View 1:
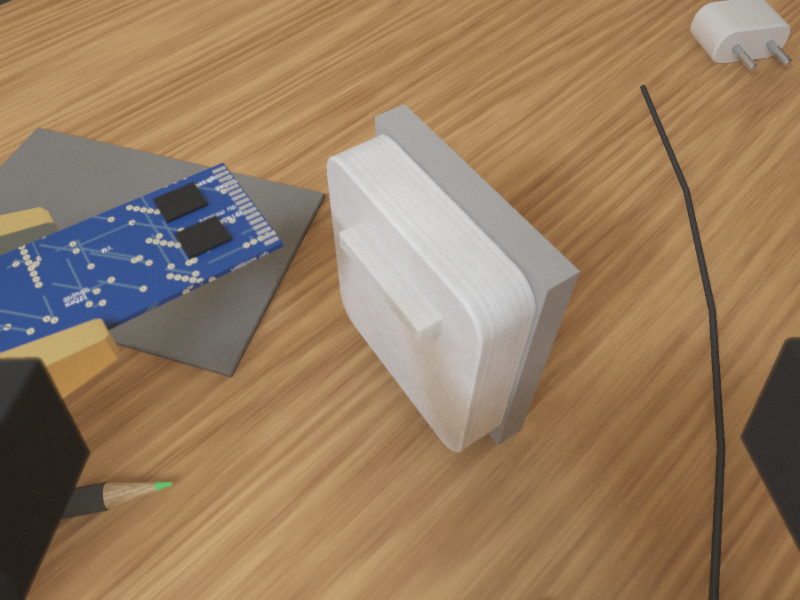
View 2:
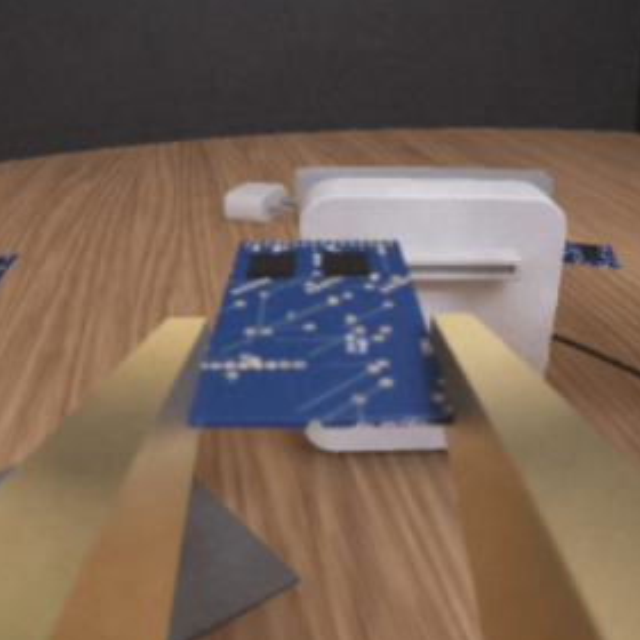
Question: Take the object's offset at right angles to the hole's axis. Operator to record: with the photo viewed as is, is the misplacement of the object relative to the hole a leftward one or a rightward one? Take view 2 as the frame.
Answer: Leftward
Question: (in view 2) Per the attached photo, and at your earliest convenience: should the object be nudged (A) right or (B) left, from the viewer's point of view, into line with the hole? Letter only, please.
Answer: A
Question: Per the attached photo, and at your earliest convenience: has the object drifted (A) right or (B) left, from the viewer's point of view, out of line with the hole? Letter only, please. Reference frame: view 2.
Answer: B
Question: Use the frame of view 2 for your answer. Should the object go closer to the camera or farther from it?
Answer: Farther
